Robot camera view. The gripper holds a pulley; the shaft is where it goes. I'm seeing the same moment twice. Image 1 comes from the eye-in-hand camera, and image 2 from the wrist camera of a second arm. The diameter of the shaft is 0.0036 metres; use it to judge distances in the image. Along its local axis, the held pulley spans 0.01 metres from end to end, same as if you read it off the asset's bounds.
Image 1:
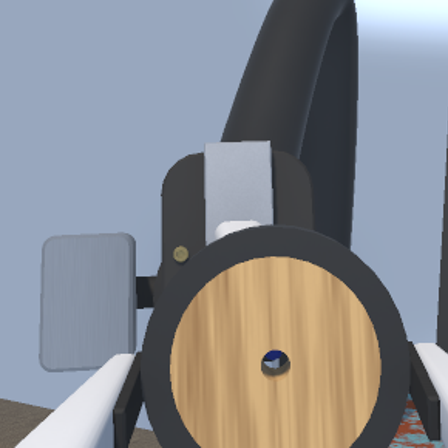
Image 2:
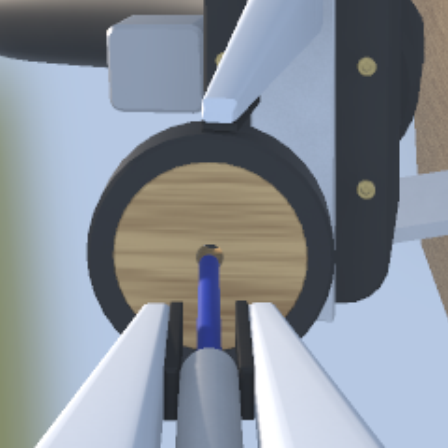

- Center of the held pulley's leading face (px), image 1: (275,353)
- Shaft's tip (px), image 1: (273,350)
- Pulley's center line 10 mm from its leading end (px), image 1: (275,365)
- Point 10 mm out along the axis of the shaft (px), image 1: (277,357)
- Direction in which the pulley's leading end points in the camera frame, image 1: [-0.01, 0.18, 0.98]
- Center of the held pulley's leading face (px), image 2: (209,257)
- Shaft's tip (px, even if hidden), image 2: (208,263)
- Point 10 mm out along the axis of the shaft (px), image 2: (208,245)
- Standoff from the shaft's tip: 3.4 mm
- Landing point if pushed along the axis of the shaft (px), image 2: (209,263)
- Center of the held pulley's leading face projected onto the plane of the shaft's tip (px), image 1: (273,351)
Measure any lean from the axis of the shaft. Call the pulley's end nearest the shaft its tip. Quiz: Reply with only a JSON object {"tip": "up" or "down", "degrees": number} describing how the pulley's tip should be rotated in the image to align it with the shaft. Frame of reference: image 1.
{"tip": "down", "degrees": 4}
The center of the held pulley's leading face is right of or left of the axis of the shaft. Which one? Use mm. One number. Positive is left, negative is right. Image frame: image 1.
-0.1
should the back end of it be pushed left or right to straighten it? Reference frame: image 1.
right
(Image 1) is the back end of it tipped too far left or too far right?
left
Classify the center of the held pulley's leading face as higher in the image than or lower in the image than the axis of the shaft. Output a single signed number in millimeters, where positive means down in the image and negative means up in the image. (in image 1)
0.1
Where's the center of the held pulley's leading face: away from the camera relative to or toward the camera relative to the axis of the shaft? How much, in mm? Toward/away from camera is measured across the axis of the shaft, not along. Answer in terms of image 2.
Away, 0.1 mm
